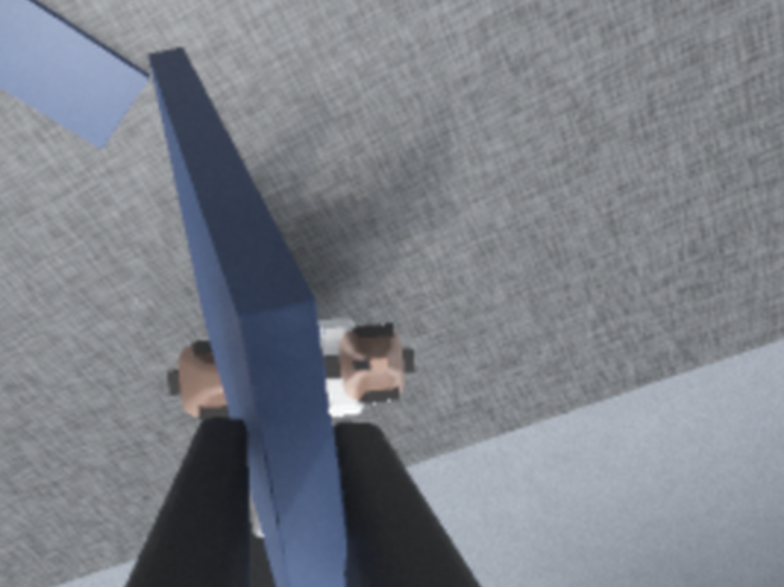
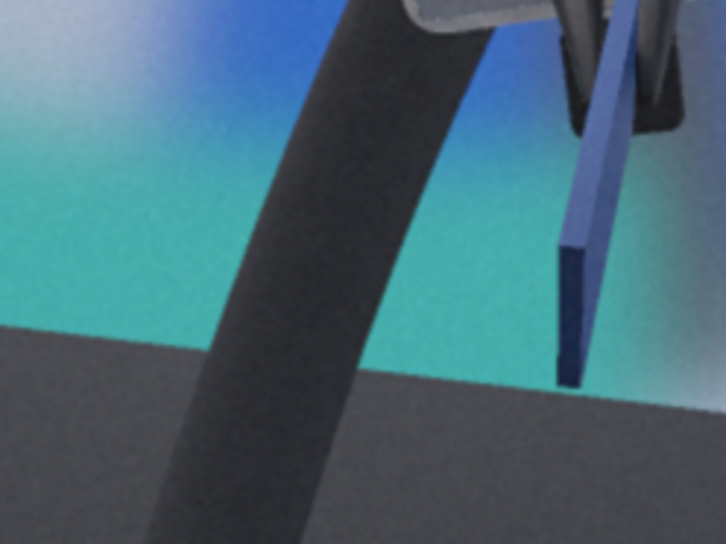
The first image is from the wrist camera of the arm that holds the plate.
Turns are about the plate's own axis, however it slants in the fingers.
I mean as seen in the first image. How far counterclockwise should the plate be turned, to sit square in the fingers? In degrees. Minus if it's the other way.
-12
